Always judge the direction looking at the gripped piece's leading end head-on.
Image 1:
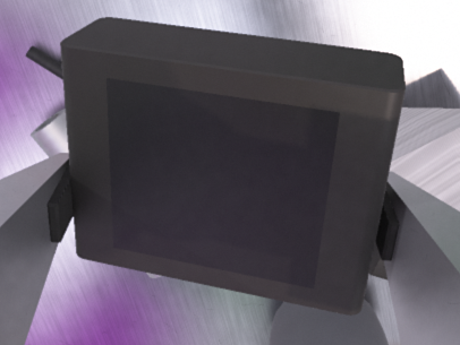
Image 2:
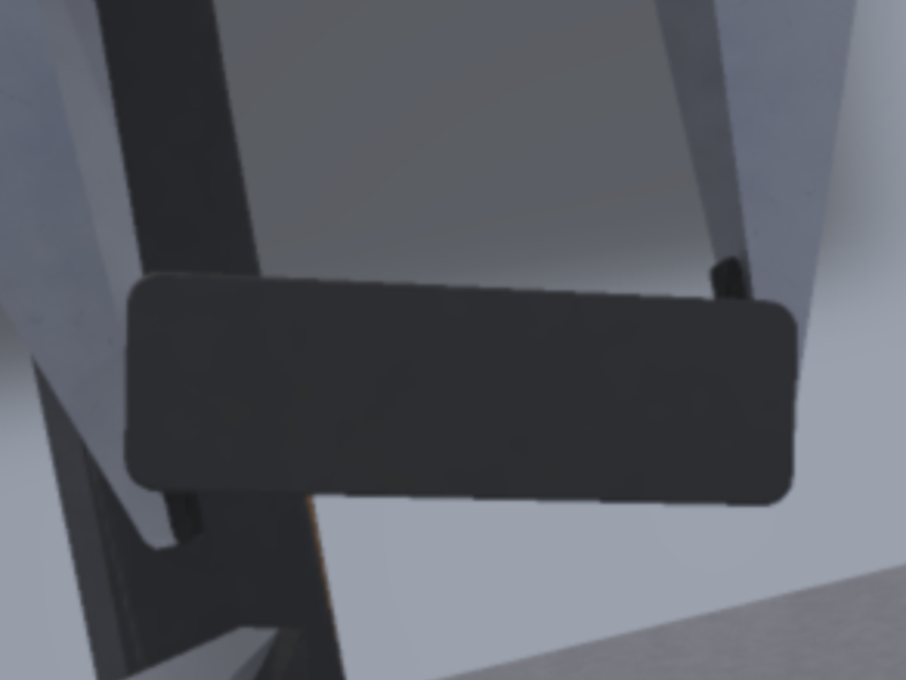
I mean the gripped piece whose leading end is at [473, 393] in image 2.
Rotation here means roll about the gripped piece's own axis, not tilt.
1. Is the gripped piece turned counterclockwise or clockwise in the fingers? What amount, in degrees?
Clockwise, 12 degrees
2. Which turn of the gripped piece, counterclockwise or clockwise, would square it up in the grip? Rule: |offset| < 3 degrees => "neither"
Counterclockwise
